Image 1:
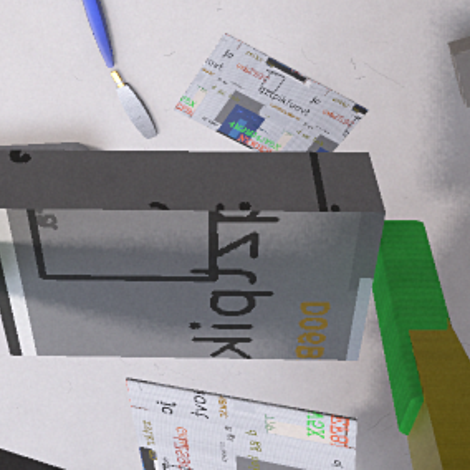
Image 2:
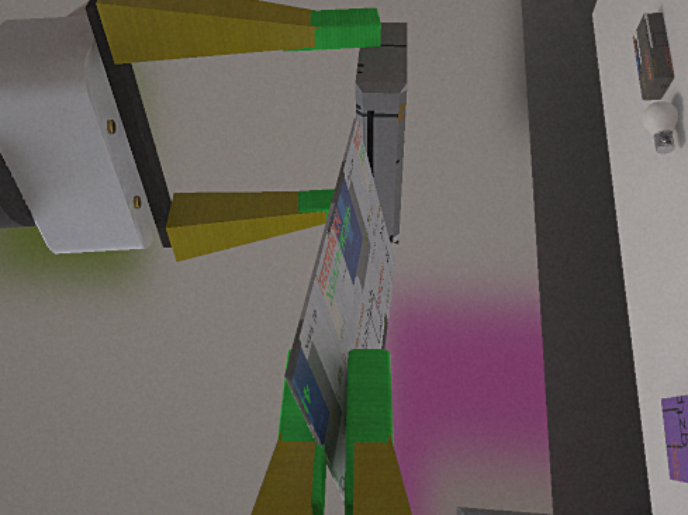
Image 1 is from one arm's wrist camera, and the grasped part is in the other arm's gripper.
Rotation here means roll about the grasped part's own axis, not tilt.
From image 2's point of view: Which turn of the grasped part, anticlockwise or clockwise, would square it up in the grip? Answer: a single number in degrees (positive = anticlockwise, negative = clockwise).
-13
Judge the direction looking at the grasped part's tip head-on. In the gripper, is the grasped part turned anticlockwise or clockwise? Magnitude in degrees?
Clockwise, 13°
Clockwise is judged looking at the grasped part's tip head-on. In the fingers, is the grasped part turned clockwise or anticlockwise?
Clockwise
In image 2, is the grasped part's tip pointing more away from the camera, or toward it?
Away
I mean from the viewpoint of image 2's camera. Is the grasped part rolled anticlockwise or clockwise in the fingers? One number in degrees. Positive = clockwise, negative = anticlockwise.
-13
